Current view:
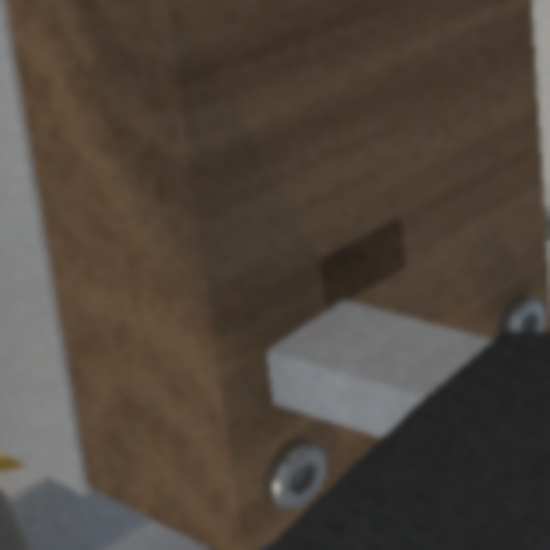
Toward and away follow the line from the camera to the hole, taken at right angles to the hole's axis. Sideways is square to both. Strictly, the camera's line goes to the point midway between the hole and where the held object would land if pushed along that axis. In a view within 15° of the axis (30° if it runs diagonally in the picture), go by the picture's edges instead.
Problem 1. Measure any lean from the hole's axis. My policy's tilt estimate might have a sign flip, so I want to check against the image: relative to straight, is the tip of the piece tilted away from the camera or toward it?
The tip is tilted toward the camera.

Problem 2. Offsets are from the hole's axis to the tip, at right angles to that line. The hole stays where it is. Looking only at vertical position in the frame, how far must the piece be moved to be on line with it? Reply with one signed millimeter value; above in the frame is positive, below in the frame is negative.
+8.1 mm

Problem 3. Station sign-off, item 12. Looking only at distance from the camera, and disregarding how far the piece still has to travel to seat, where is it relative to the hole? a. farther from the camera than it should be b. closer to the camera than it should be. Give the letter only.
b

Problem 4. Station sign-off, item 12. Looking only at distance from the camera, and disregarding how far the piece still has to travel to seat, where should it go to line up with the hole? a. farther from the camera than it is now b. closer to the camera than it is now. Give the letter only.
a

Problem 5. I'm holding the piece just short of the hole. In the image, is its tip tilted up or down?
Down
